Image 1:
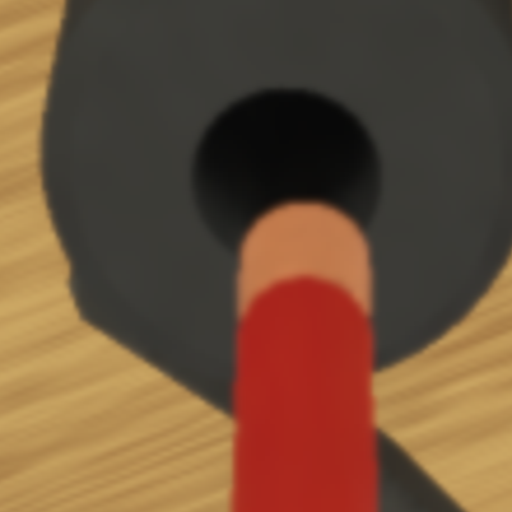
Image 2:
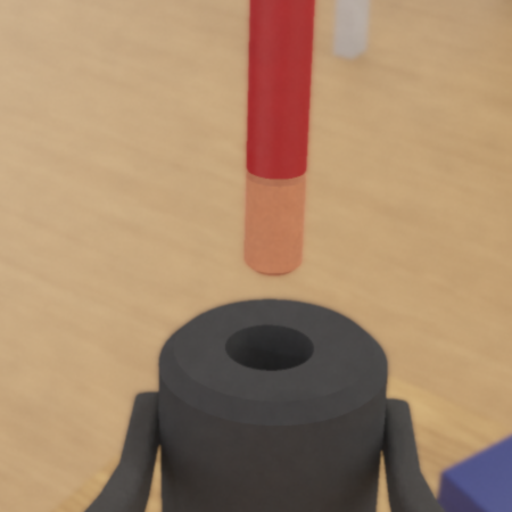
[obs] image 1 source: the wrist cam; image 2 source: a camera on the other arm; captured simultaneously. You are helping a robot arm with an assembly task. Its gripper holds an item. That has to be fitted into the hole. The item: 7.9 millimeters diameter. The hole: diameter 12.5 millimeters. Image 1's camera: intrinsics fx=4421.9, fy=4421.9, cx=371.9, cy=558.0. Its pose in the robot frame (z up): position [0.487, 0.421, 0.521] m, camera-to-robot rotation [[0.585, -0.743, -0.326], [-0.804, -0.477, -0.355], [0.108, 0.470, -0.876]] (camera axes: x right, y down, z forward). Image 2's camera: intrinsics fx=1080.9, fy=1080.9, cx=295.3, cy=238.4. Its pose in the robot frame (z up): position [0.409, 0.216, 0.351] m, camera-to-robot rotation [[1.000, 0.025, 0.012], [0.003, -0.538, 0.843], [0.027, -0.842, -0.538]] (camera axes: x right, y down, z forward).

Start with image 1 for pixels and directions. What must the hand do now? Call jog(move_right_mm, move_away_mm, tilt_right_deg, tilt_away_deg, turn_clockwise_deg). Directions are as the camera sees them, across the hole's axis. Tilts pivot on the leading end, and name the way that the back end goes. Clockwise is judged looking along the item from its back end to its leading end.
jog(-1.3, -0.7, 0, 0, 0)
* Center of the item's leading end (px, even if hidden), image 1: [305, 258]
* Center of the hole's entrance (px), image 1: [286, 179]
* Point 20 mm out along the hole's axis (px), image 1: [283, 283]
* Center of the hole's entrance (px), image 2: [269, 347]
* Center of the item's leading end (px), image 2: [272, 266]
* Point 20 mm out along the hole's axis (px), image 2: [273, 216]
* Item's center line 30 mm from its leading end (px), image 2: [280, 45]
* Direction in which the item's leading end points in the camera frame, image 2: [-0.04, 0.90, 0.43]
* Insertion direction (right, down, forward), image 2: [-0.04, 0.91, 0.42]
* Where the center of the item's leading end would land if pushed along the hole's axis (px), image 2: [270, 352]
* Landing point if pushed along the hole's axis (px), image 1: [306, 190]
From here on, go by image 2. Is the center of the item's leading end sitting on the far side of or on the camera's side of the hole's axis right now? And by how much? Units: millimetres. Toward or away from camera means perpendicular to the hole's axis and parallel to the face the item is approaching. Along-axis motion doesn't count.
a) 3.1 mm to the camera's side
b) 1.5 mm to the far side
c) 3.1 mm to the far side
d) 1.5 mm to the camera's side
d
